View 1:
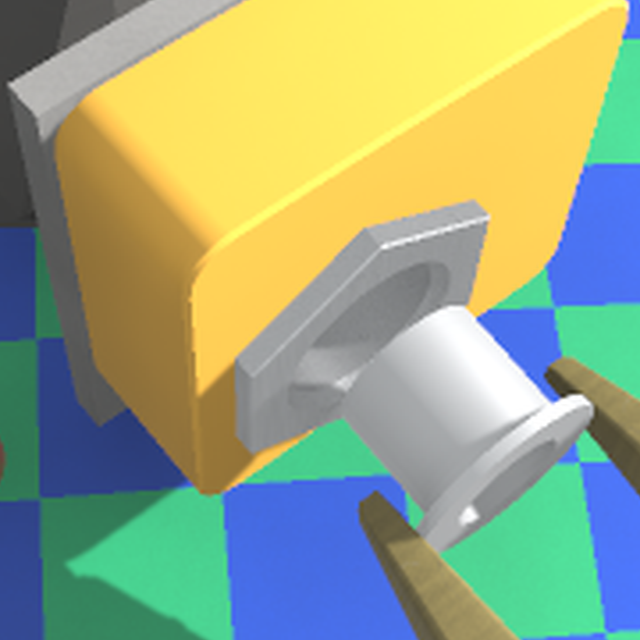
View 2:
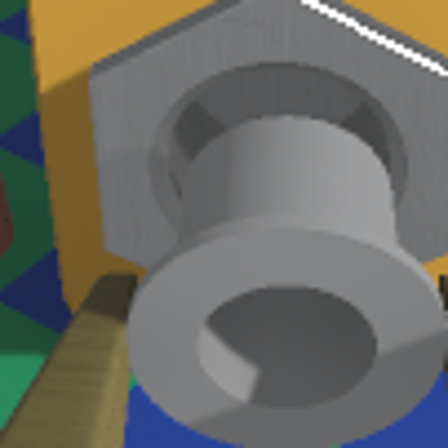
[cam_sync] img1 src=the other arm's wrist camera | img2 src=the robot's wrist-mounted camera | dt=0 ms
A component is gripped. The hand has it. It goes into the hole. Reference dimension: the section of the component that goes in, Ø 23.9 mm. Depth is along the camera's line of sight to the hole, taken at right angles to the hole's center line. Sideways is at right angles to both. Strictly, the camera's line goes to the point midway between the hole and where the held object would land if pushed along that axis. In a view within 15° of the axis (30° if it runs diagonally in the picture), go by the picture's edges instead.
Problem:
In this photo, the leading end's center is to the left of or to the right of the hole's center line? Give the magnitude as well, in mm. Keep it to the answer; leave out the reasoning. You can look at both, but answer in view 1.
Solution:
right, 1.2 mm
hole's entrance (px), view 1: (370, 337)
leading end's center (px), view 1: (404, 362)
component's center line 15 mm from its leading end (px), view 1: (471, 439)
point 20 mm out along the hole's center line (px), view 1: (459, 436)
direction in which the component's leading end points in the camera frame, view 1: [-0.61, -0.76, 0.22]
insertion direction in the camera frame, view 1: [-0.61, -0.75, 0.26]
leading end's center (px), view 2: (286, 201)
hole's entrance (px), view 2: (278, 172)
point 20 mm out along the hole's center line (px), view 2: (276, 285)
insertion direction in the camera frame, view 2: [-0.03, -0.56, 0.83]
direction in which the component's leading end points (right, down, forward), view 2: [-0.03, -0.59, 0.81]
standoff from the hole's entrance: 6.4 mm
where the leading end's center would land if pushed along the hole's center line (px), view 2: (286, 168)
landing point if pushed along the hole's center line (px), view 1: (375, 331)

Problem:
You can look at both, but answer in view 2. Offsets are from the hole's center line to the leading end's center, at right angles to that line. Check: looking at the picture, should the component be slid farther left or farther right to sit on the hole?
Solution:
Farther left
